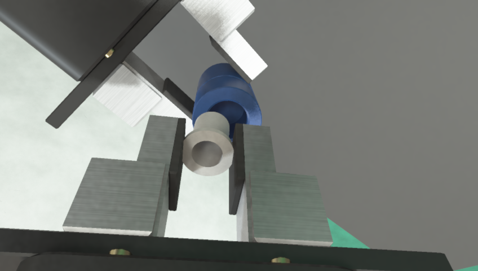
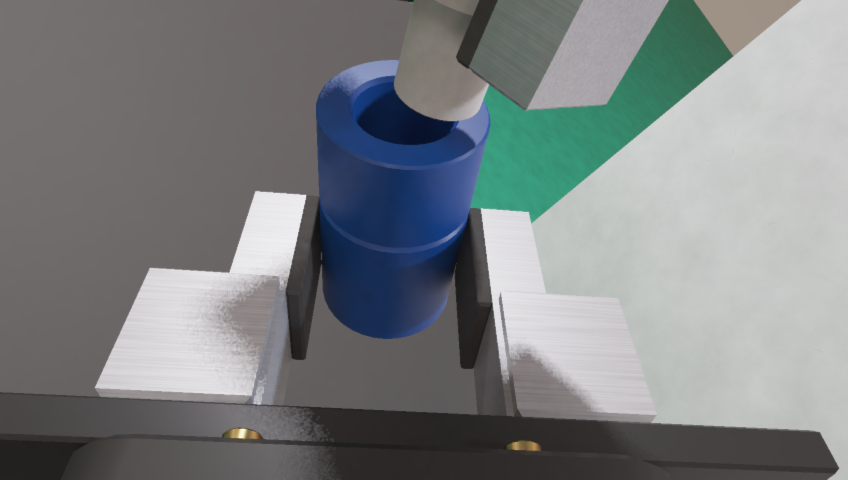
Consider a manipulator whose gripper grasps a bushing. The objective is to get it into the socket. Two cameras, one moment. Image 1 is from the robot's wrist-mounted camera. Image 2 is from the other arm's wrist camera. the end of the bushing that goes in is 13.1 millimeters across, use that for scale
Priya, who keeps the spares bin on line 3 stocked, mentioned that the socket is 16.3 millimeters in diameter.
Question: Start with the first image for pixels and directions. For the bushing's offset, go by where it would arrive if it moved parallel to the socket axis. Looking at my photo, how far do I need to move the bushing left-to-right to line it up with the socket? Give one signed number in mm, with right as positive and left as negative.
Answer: +5.9 mm

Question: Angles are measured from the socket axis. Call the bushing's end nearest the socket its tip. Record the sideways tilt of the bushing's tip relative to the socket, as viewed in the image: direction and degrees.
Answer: Right, 4.9°

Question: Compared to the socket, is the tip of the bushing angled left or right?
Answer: Right.

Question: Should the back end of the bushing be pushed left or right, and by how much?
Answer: Right, 4.9°

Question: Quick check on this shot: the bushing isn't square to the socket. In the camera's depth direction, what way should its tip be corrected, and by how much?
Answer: Away from the camera, 6.2°

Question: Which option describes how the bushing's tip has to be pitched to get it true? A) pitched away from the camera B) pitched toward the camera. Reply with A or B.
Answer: A

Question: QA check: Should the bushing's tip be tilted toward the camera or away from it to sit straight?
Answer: The tip should be tilted 6.2° away from the camera.
